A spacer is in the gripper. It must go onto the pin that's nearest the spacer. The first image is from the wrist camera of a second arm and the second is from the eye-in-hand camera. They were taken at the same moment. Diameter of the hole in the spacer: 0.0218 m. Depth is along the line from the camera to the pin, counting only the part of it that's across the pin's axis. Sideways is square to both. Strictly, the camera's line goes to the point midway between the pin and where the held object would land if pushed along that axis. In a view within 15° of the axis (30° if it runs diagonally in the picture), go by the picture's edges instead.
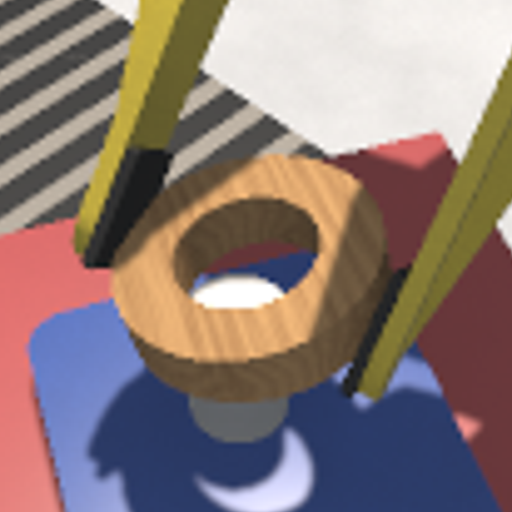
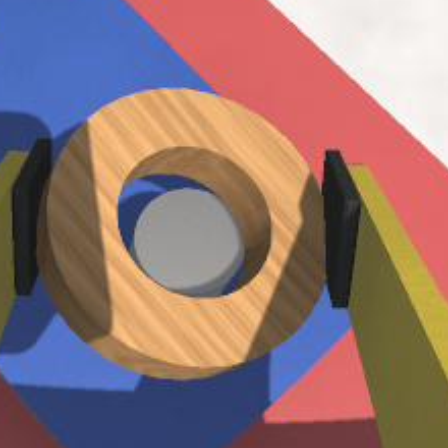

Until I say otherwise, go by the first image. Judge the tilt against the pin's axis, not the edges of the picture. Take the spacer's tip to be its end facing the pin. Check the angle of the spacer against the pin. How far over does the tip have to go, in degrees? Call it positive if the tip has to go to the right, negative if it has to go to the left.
-11°
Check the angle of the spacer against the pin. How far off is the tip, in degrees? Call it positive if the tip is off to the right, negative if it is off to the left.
+11°
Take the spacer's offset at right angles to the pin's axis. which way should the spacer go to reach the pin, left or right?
left
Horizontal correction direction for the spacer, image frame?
left
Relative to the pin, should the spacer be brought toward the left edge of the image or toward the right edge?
It should be brought toward the left edge.
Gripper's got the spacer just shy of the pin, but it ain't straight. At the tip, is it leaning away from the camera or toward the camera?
Toward
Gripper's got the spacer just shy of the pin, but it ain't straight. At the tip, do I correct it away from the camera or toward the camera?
Away
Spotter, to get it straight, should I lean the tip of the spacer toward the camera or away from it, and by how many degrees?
Away from the camera, 4°
